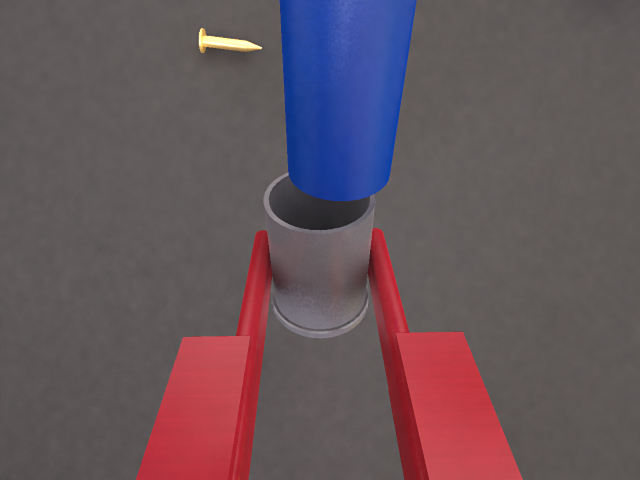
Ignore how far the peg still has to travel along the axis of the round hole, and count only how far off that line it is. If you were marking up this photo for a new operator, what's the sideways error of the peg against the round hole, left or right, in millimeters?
Right, 5.5 mm
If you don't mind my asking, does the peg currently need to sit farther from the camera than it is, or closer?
closer
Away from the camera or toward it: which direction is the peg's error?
Away from the camera.
